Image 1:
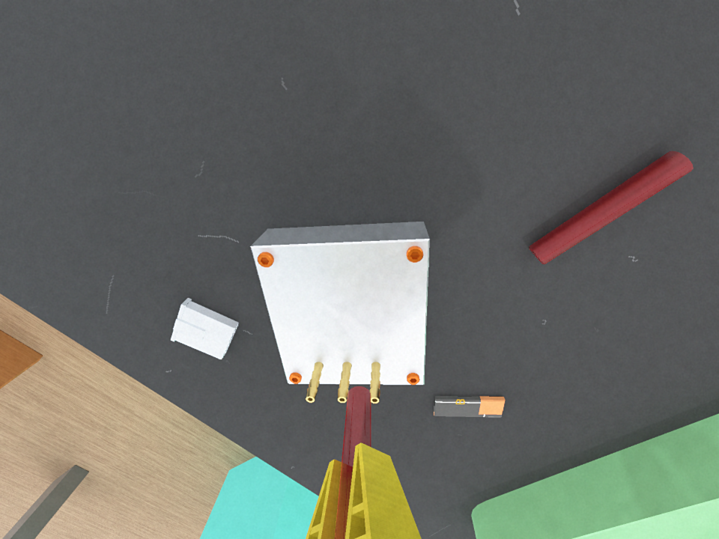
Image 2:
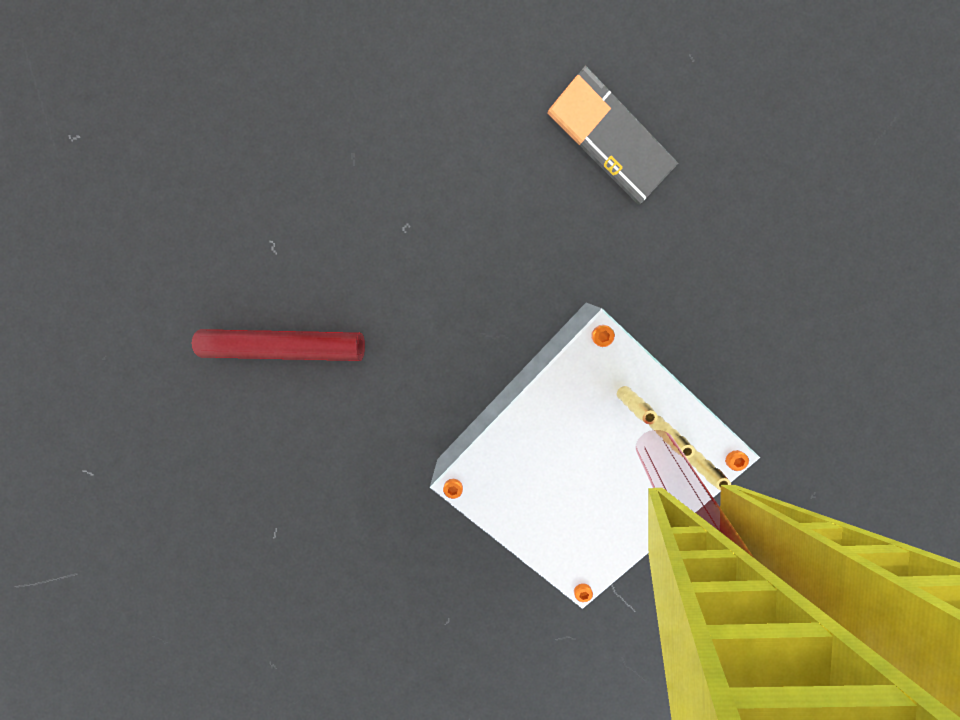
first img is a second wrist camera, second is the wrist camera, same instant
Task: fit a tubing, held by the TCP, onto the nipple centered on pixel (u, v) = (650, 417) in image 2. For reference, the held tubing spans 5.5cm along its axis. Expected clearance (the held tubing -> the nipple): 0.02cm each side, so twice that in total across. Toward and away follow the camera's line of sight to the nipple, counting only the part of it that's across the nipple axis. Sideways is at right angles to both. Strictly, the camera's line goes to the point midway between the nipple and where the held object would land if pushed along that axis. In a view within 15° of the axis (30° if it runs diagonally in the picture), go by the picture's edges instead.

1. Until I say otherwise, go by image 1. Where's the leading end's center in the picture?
x=359, y=394
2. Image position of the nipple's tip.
x=374, y=400
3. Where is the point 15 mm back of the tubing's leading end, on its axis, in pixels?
x=358, y=425
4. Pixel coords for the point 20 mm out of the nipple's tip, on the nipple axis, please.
x=373, y=448
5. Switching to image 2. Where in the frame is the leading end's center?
x=655, y=446
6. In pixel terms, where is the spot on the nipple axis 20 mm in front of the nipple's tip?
x=688, y=454
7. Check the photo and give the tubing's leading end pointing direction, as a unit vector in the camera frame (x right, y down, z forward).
[0.15, -0.28, 0.95]
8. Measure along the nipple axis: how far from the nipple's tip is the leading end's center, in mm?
0.9 mm
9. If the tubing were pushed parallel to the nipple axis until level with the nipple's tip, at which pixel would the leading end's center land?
x=653, y=444
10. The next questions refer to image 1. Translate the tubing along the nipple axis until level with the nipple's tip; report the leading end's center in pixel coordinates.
x=359, y=392
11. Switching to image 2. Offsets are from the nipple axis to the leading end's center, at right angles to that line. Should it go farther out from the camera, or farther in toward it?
Farther in toward the camera, 6.3 mm.
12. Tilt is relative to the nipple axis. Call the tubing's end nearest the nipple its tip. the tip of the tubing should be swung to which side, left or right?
left
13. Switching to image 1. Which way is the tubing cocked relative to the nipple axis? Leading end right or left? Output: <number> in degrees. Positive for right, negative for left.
-2
